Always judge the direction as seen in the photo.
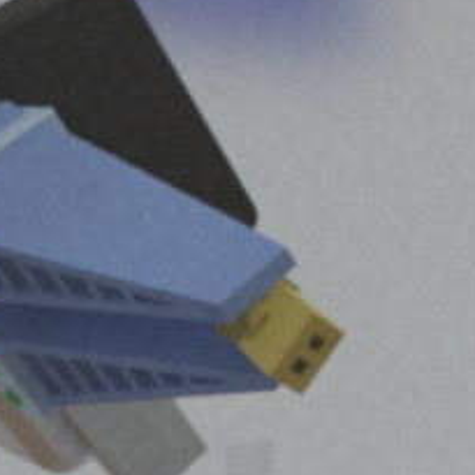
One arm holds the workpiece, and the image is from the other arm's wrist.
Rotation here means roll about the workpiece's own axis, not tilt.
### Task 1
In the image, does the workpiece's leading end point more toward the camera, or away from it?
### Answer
Toward

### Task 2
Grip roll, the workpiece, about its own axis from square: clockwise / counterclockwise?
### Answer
Counterclockwise

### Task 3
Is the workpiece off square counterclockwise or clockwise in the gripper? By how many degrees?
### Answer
24 degrees counterclockwise
